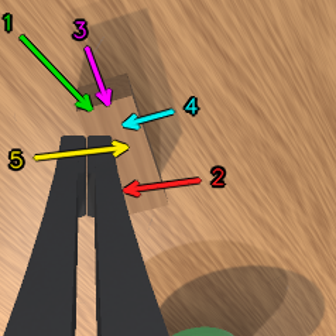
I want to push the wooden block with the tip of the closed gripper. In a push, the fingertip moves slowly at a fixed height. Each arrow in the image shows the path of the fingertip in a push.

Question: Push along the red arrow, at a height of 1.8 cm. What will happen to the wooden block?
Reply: It slides, and turns clockwise by about 35° (seen from above).
